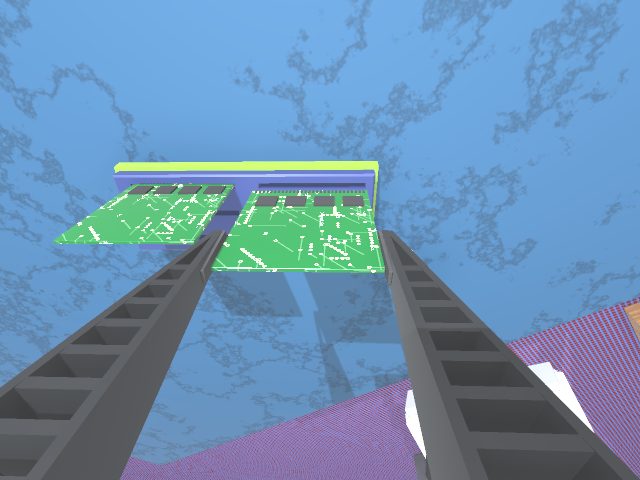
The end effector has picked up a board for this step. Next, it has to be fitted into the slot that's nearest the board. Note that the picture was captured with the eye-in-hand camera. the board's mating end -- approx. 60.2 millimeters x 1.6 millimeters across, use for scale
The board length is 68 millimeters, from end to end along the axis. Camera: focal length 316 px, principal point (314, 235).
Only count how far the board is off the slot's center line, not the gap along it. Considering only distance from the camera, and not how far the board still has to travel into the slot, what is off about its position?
It is too close to the camera

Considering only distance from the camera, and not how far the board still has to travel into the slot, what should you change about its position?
Move it farther from the camera

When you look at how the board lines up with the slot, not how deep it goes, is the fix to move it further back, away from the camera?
Yes
